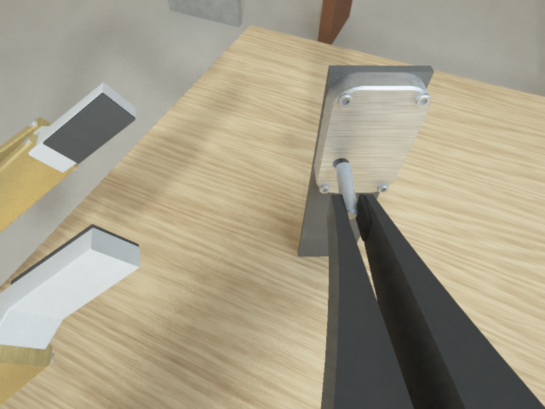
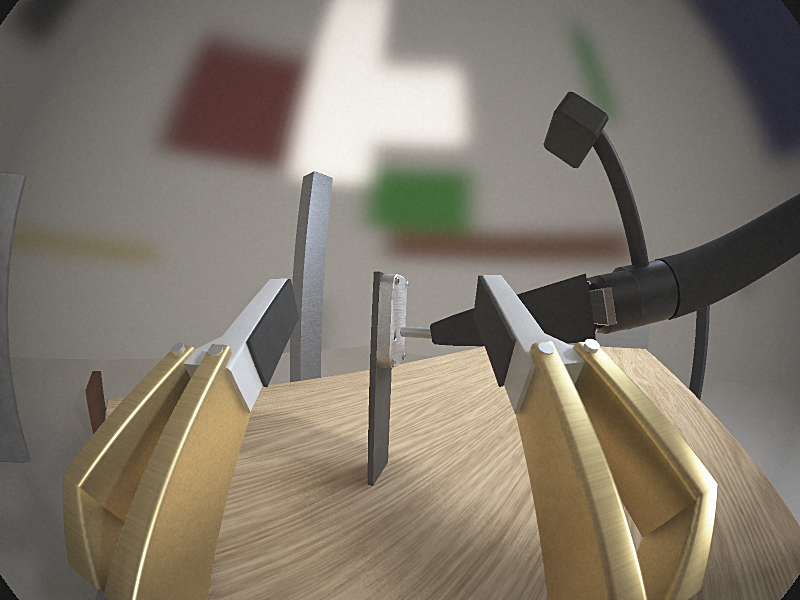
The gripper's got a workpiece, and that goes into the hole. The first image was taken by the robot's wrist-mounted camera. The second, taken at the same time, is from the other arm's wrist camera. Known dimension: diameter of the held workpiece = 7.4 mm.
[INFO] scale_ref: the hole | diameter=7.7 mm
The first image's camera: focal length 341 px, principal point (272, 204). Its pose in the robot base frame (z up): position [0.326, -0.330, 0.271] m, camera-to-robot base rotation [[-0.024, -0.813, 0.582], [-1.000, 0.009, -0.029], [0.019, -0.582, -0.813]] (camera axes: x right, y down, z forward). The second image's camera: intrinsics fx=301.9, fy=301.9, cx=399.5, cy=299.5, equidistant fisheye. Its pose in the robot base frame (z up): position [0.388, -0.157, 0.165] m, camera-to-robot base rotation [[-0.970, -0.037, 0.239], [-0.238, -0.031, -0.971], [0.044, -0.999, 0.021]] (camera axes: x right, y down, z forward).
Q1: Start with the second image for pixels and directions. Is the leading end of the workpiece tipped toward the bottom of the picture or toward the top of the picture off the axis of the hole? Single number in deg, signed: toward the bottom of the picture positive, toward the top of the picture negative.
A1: 0

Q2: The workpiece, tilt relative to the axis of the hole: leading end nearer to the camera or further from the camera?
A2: further

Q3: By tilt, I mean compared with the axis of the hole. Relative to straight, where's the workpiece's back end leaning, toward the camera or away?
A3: It's leaning toward the camera.
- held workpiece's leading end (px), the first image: (343, 166)
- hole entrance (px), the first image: (340, 164)
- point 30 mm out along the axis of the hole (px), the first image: (349, 213)
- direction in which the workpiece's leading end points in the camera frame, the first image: [0.02, -0.81, 0.59]
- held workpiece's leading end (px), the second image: (401, 331)
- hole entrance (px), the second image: (395, 335)
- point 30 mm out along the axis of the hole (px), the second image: (436, 337)
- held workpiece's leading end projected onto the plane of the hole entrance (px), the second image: (395, 331)
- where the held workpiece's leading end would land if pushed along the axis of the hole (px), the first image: (342, 159)

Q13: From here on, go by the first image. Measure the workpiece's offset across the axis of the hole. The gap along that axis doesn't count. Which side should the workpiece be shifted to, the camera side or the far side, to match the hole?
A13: The far side, 2.8 mm.

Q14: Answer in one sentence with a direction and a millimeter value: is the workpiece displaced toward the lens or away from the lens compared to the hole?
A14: It is displaced 2.8 mm toward the lens.
